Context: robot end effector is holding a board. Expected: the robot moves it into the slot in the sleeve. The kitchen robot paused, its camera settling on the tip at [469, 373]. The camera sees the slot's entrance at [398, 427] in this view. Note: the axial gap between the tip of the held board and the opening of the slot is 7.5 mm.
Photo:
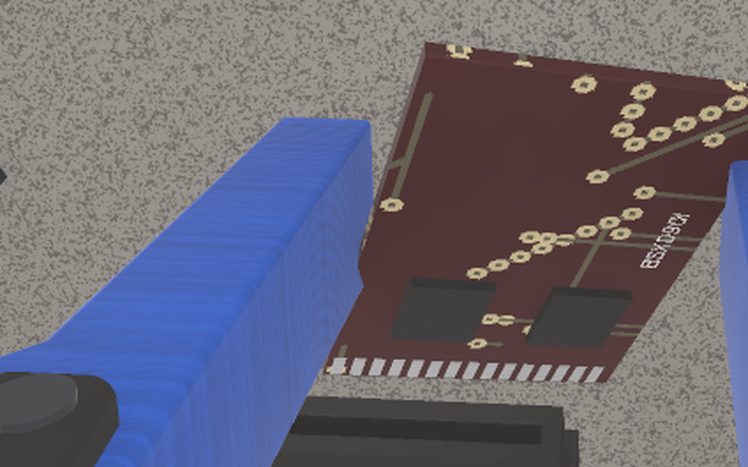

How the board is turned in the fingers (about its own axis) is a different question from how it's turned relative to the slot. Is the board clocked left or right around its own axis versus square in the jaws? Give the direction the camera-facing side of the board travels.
Right

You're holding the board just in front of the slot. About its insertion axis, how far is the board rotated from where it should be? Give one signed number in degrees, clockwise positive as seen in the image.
-11°

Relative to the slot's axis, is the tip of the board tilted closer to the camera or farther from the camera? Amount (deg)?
8 degrees farther

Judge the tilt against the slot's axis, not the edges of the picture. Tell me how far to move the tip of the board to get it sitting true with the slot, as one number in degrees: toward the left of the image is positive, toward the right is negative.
-17°

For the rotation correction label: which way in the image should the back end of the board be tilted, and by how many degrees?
Left, 17°
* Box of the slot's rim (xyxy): [253, 412, 541, 442]
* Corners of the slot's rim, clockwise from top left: [259, 412], [541, 423], [539, 442], [253, 430]
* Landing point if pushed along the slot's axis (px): [474, 409]
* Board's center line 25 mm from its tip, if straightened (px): [448, 227]
